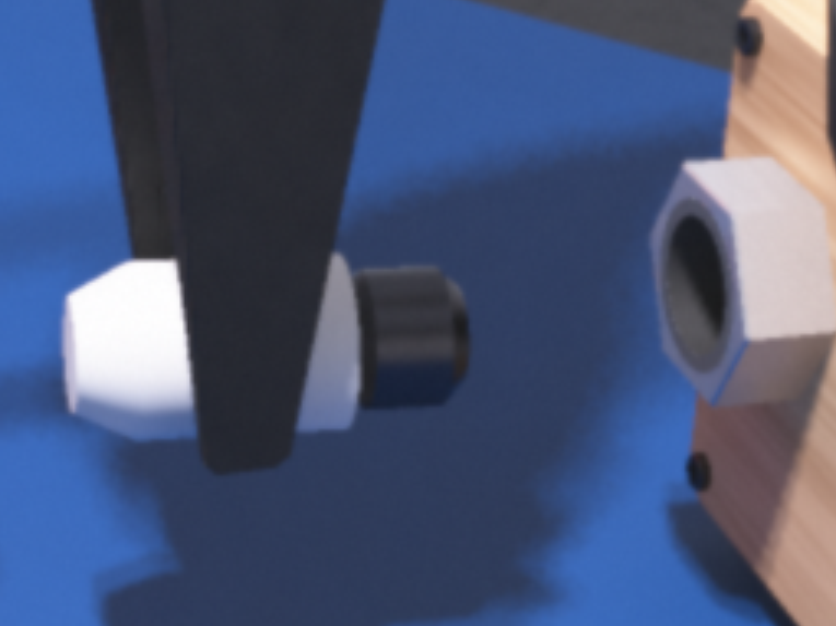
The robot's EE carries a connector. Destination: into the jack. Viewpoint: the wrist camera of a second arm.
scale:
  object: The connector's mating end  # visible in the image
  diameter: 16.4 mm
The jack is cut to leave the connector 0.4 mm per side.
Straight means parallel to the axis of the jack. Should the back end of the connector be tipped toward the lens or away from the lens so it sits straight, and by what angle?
Toward the lens, 5°
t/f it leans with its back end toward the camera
false
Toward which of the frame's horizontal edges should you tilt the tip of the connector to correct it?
Toward the top edge
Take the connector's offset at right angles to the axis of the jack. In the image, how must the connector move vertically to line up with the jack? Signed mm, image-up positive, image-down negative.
+3.3 mm
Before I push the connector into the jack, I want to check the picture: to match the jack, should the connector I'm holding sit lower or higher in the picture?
higher
